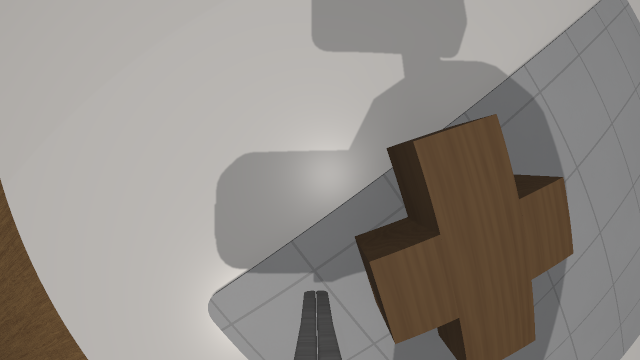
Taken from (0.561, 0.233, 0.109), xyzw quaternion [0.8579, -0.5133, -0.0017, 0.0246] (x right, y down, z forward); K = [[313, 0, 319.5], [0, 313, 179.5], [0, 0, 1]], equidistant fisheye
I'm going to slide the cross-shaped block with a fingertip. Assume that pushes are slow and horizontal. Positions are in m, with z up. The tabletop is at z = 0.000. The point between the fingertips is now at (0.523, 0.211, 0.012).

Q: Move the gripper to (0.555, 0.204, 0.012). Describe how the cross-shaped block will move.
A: It slides, and turns clockwise by about 15° (seen from above).

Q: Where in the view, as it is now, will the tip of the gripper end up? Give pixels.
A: (382, 227)
